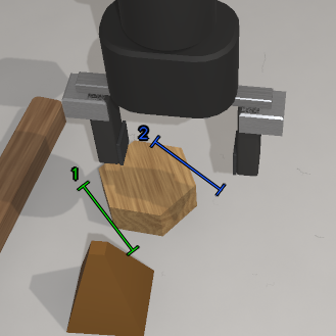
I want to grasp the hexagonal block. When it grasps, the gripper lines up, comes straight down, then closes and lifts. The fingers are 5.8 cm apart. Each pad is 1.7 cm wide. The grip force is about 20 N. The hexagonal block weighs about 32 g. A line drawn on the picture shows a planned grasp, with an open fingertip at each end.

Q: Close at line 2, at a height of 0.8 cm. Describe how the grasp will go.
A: It slips out as the fingers close.
